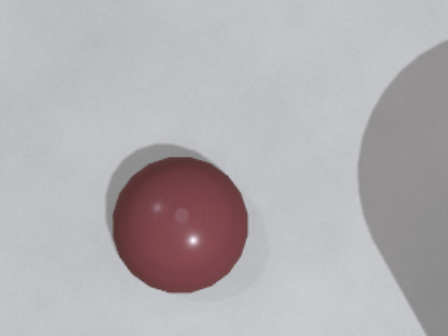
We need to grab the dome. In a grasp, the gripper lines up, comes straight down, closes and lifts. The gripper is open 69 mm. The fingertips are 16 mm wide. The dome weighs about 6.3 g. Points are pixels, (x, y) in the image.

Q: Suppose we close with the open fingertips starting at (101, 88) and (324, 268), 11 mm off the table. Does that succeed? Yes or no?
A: No
